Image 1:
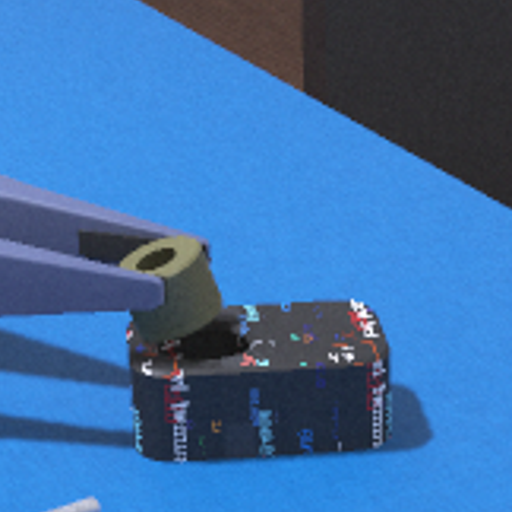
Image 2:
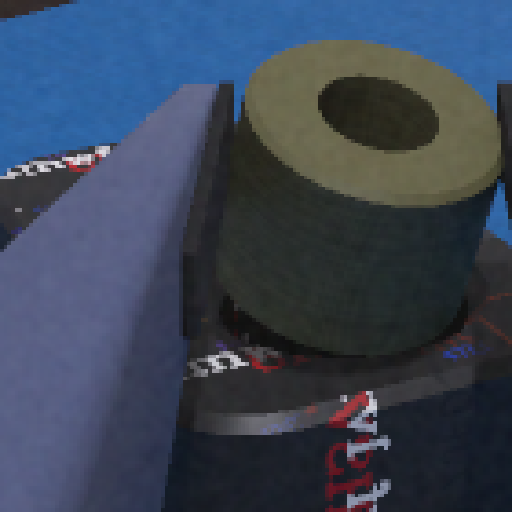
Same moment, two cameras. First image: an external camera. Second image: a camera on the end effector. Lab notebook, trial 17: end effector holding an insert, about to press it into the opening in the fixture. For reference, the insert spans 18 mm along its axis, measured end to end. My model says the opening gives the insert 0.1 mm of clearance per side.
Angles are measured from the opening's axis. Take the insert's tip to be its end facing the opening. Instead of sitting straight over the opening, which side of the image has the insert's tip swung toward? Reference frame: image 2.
Left
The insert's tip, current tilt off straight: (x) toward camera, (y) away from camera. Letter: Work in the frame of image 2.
y
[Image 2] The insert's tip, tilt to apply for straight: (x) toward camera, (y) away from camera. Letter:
x
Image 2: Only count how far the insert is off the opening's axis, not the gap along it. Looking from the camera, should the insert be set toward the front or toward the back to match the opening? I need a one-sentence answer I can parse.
It should be set toward the back.
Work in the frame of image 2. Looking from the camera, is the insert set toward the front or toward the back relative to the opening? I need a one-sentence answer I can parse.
It is set toward the front.
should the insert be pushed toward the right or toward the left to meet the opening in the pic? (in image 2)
toward the right
